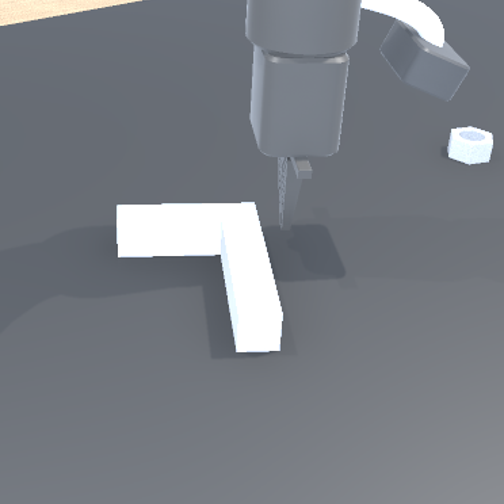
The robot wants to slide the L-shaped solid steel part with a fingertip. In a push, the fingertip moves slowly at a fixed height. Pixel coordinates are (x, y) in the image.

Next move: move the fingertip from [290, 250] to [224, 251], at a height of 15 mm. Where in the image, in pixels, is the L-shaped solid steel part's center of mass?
[217, 255]

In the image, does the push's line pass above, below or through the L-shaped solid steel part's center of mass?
Through it

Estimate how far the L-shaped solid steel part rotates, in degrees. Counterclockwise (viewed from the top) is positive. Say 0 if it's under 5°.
0
